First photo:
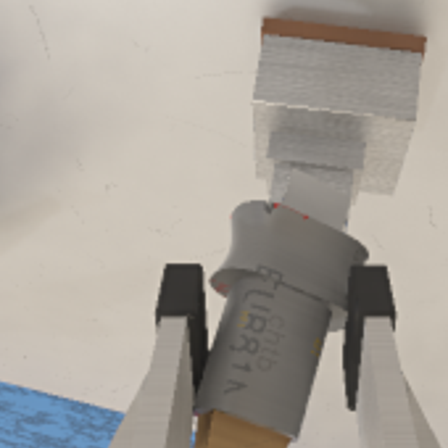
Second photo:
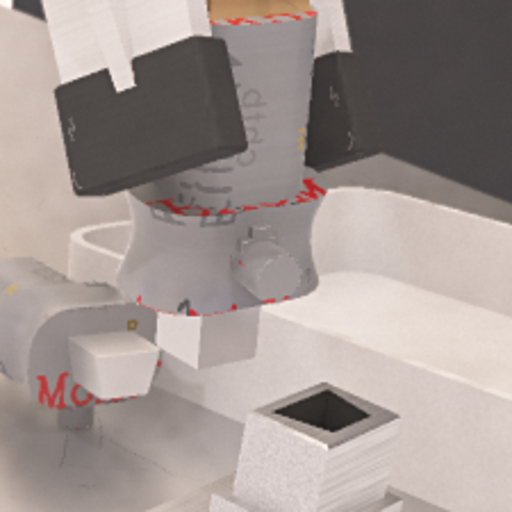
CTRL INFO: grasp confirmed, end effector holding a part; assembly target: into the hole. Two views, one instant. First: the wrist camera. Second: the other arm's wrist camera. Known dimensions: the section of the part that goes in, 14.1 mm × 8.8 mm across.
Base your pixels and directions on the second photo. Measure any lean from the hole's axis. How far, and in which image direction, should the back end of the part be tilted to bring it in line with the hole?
5° to the right
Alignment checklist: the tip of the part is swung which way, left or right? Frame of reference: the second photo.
right
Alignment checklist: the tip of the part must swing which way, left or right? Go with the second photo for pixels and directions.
left
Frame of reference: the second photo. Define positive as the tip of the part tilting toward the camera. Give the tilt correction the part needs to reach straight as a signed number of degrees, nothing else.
6
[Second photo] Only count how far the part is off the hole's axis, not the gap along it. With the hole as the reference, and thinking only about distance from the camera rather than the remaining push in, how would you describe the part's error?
Further from the camera than the target
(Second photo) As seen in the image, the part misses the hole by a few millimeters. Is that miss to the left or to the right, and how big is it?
To the left, 18 mm
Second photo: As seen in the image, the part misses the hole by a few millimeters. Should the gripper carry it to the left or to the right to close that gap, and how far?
To the right, 18 mm
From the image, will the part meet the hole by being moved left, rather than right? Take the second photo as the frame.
No
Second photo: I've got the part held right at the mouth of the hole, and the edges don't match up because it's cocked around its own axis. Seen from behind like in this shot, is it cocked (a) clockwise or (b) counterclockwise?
a
